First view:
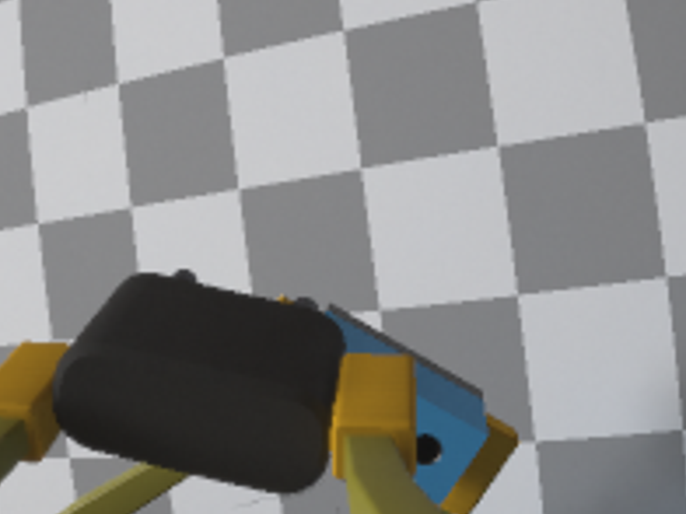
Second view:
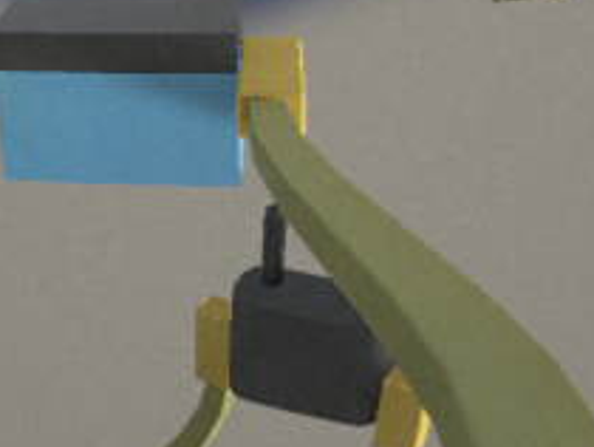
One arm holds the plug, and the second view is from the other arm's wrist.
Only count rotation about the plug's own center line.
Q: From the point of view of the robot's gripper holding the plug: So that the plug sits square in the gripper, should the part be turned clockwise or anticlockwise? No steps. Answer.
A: Anticlockwise

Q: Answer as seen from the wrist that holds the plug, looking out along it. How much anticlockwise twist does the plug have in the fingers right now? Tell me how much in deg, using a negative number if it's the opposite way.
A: -11.9

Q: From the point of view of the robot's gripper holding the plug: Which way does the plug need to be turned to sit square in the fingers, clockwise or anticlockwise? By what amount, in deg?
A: Anticlockwise, 11.9 deg
